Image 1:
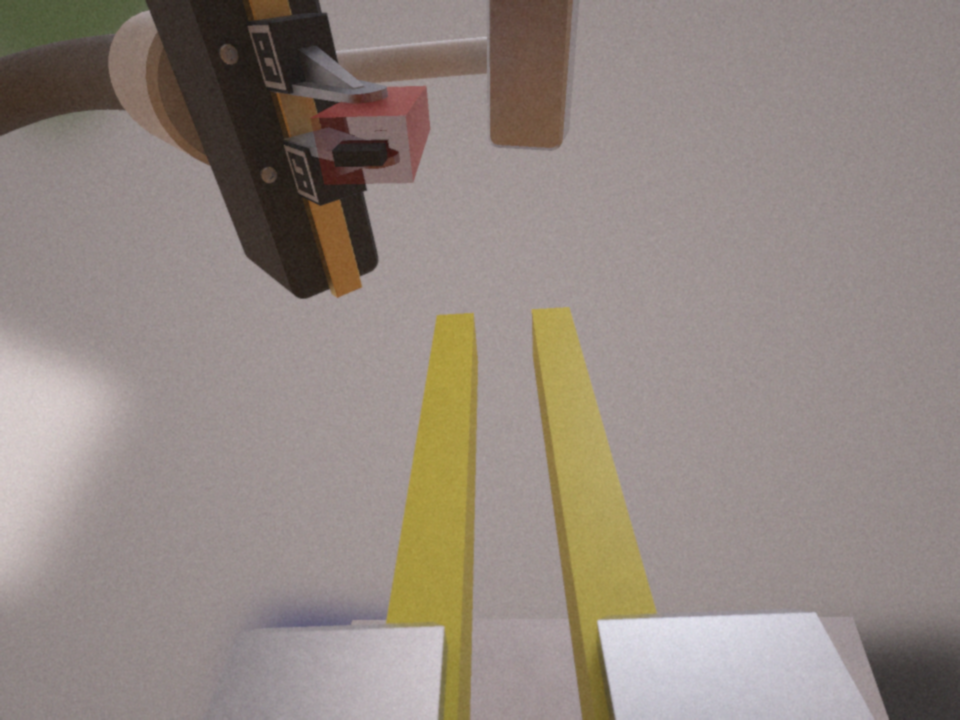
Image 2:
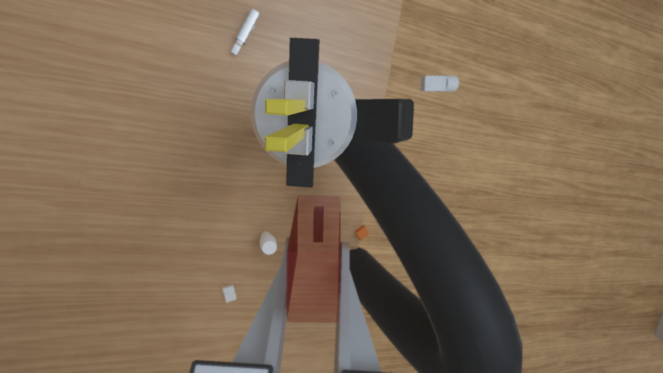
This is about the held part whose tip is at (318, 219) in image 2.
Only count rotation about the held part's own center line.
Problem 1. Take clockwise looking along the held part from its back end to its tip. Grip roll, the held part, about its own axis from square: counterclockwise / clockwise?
counterclockwise
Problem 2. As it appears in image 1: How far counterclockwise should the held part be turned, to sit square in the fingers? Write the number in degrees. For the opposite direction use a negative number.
3
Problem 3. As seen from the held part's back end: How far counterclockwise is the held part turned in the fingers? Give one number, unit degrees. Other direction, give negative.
3
